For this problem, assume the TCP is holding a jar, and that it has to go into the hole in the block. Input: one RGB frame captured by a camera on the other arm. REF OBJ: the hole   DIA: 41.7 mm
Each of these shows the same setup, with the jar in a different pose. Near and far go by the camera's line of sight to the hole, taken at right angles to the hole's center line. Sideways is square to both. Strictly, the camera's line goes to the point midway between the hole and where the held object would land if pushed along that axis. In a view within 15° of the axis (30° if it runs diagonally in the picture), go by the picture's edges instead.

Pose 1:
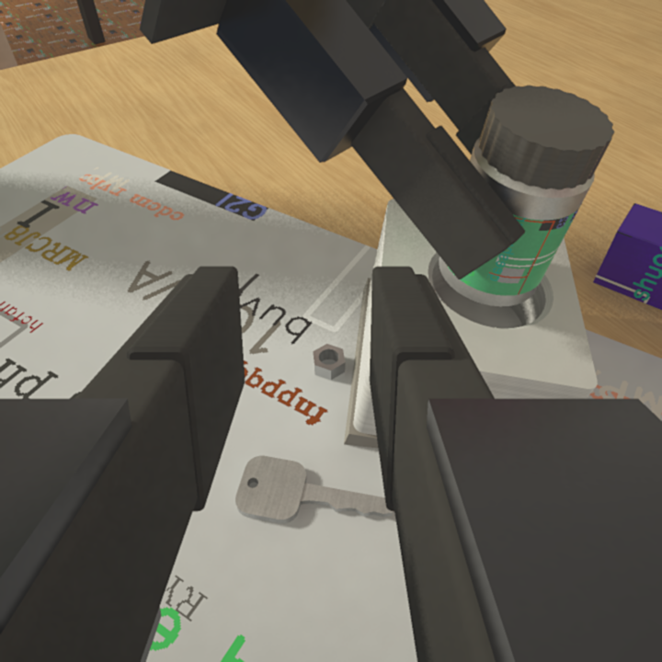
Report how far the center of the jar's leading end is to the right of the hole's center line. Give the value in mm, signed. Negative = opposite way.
-2

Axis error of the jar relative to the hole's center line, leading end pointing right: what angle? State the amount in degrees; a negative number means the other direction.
0

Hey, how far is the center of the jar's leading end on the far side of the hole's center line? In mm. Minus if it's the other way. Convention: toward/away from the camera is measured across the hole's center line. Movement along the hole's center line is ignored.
0

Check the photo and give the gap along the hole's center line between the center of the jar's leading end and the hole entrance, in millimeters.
3

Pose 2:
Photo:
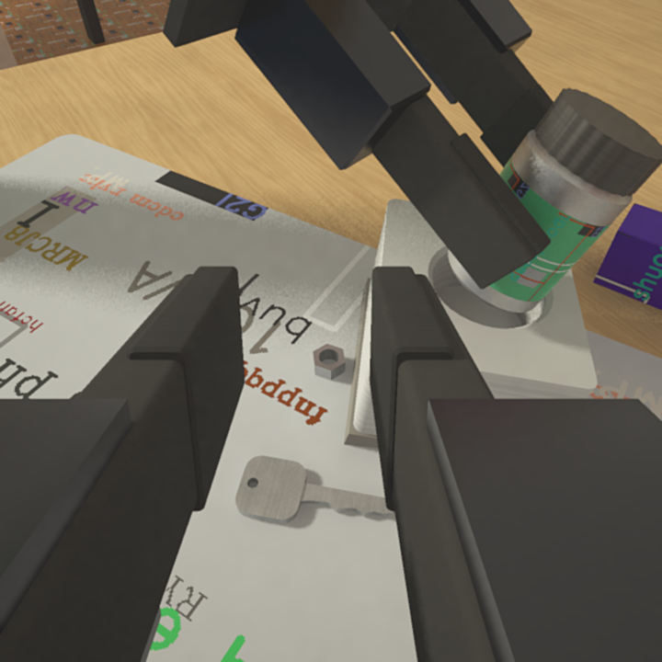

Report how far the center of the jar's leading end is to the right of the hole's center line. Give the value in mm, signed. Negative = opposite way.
-1

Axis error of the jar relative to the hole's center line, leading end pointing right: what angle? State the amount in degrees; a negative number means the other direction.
-13

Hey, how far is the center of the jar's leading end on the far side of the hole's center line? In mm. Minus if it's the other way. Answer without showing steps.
-5

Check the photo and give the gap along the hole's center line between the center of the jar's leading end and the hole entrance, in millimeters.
6

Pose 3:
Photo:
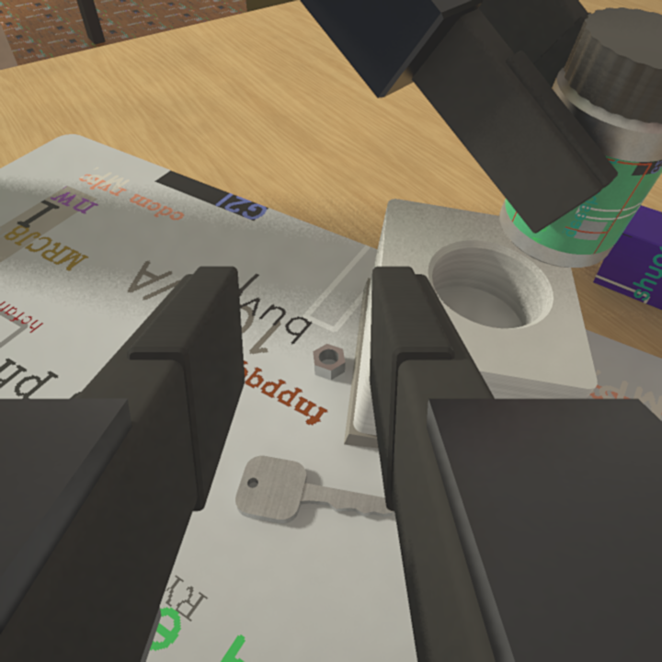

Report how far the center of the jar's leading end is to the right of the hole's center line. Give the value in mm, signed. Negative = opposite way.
12

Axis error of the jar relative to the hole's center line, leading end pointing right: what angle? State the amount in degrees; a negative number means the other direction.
-1

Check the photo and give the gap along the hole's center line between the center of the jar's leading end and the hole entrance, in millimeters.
27

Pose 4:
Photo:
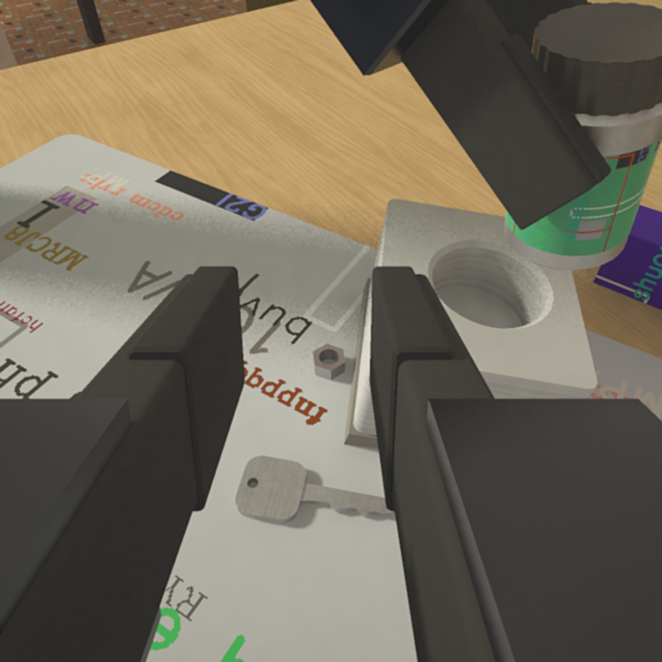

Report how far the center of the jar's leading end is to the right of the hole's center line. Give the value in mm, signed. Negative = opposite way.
15

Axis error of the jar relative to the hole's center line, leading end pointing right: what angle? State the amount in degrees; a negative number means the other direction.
12

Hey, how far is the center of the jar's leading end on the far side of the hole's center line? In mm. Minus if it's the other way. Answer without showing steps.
-2

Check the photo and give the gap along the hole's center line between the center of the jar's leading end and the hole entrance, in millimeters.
30

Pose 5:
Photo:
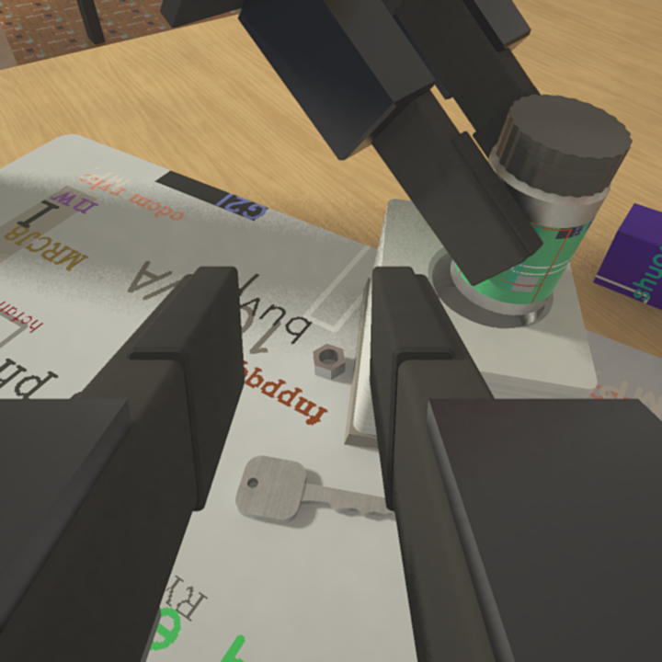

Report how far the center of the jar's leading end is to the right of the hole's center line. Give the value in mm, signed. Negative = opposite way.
3

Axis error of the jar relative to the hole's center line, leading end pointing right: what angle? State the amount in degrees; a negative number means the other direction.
0

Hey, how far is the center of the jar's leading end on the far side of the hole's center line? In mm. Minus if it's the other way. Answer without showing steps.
-1

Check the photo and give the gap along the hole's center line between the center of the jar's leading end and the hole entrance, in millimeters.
2

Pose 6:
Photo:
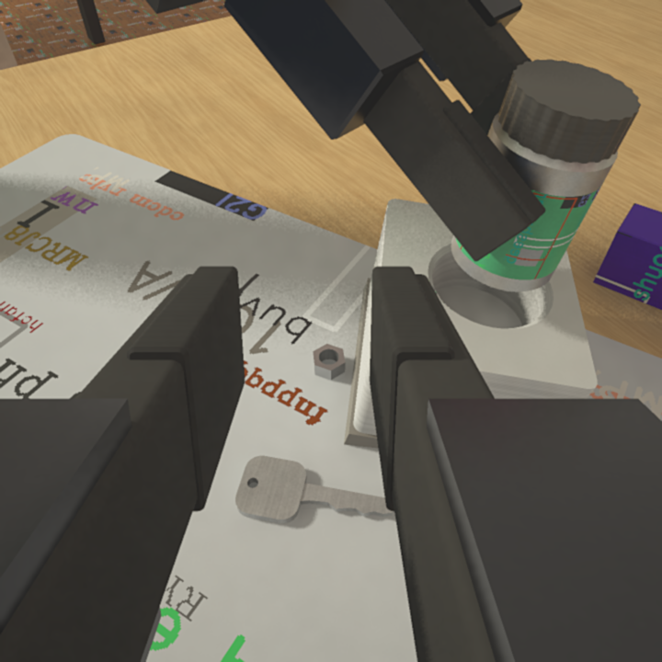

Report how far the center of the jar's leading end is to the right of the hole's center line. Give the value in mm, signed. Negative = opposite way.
0

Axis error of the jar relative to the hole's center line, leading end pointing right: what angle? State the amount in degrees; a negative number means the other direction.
0

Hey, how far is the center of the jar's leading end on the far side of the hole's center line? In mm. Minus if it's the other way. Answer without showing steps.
0

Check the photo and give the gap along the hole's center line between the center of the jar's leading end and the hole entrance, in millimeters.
11

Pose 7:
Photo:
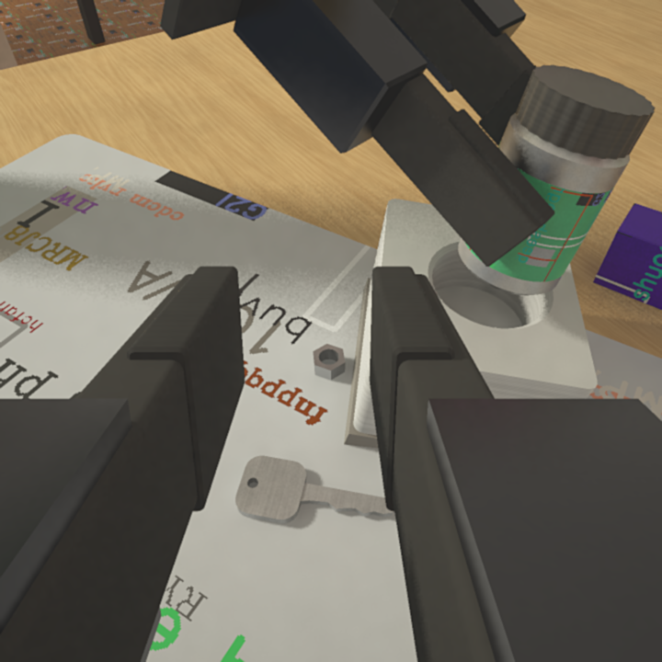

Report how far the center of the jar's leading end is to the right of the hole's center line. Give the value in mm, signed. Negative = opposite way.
3

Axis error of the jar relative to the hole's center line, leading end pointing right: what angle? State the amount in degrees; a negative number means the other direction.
-2

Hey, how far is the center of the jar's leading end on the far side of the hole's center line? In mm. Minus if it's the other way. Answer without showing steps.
-1

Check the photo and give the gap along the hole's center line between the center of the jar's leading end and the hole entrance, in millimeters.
10

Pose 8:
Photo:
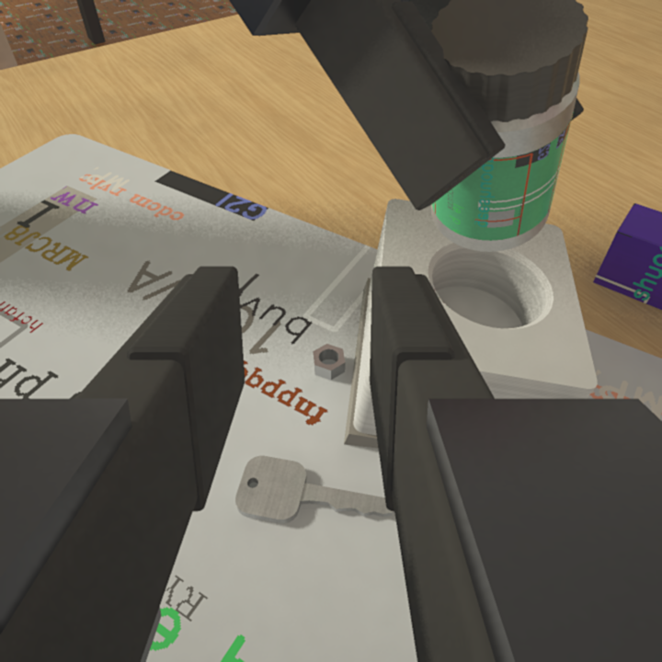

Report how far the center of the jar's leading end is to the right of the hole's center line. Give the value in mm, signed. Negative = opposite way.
-9

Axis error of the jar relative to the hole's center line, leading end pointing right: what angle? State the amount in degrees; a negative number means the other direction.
10

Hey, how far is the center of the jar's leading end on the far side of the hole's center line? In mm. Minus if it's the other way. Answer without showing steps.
-6

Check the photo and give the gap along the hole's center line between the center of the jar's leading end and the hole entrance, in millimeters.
31
